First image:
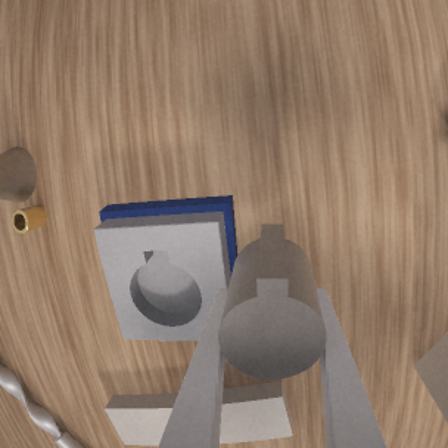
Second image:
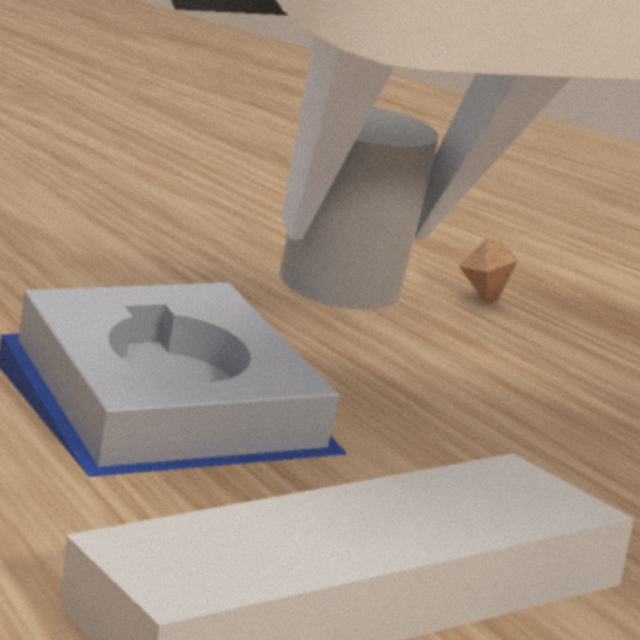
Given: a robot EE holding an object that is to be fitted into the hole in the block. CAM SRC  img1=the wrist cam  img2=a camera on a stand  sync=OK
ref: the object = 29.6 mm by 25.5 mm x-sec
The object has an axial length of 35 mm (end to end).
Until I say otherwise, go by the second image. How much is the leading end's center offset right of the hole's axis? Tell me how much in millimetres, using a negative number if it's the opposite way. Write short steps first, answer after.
Leading end at [339, 282], hole at [179, 346]
Gap along the axis ≈ 7.0 mm
Pushed straight in, it lands at [332, 312]
Its miss has a component of 143.4 px right
Scale that way ≈ 4.95 px/mm
Offset = 143.4 / 4.95 = 29.0 mm
So: 29.0
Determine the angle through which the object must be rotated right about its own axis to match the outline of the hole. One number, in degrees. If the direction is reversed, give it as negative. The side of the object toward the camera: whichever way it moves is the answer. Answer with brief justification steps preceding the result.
Across its leading end, its midline runs from [284, 283] to [392, 282]
Matched to the hole, that would run from [286, 284] to [390, 280]
So it's rolled about 4° left
So: 4
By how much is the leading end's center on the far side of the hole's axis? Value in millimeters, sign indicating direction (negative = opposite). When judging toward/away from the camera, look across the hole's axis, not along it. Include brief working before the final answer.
The second image: leading end at [339, 282], hole at [179, 346]
The first image: leading end at [272, 273], hole at [164, 295]
Let g be the gap along the axis, d the offset away from the second image's camera, and s the offset to the right in the second image
s ≈ 29.0 mm
In the second image it looks 19.2 mm out along the axis: 0.89 g + 0.45 d - 0.03 s = 19.2
In the first image it looks -22.4 mm out along the axis: 0.58 g - 0.81 d - 0.05 s = -22.4
Solving: g = 7.0 mm, d = 30.8 mm
So: 30.8
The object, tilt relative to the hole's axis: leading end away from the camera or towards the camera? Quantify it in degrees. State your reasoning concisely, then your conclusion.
Leading end at [339, 282]
30 mm back along its center line: [369, 148]
If it were straight, that would be at [369, 148]
The difference has a component of 0.0 px away from the camera
At about 1.49 px/mm, that's 0.0 / 1.49 = 0.0 mm
Its tail end leans asin(0.0 / 30) = 0° that way
So: 0 deg
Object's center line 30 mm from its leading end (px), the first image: [272, 328]
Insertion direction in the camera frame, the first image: [0.00, -0.31, 0.95]
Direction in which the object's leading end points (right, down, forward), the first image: [0.00, -0.31, 0.95]
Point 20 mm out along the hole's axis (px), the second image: [195, 253]
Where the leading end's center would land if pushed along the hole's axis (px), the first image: [272, 264]
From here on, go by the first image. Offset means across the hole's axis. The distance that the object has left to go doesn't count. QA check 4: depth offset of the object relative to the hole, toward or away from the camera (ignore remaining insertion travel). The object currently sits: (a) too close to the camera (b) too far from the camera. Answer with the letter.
a
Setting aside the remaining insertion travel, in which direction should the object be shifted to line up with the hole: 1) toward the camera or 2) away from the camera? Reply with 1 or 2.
2
